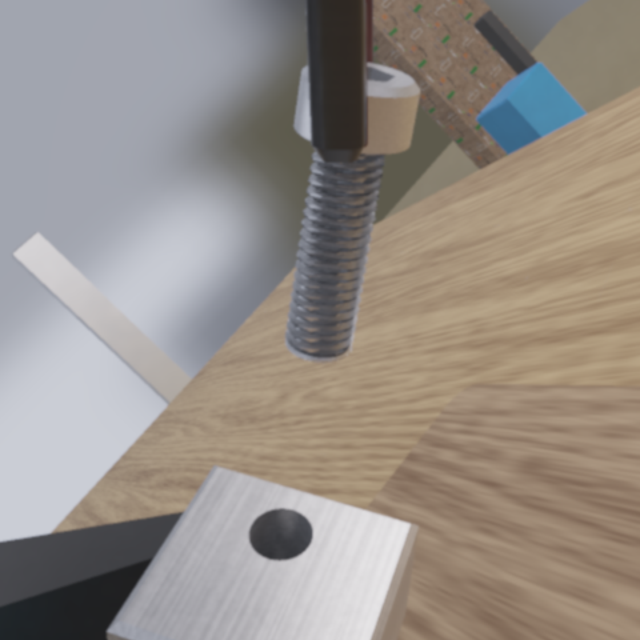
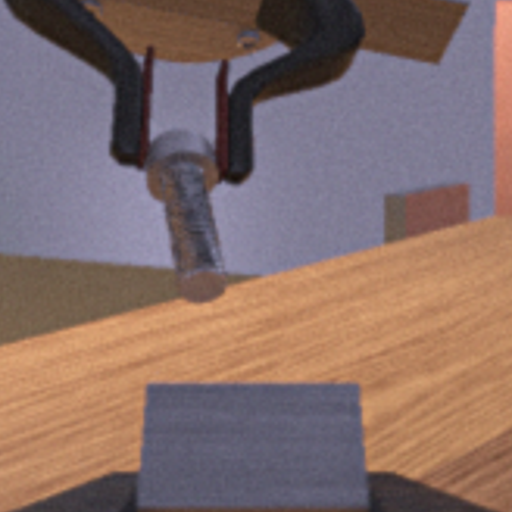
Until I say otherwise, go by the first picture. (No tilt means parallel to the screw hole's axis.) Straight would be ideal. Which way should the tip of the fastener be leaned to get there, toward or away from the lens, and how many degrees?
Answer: Away from the lens, 8°
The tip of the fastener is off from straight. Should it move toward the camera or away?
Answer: away
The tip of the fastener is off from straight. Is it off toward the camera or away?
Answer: toward
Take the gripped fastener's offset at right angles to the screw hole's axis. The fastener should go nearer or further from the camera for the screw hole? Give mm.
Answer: Nearer, 1 mm.
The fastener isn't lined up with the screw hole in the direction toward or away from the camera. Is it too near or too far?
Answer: Too far
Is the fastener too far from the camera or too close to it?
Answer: Too far from the camera, by 1 mm.
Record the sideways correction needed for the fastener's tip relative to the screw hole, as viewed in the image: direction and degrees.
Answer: Right, 5°
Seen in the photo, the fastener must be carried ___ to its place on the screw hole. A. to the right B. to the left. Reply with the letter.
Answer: B
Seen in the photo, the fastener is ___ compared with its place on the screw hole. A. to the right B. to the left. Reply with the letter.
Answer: A
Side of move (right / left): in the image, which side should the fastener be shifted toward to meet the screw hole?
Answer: Left
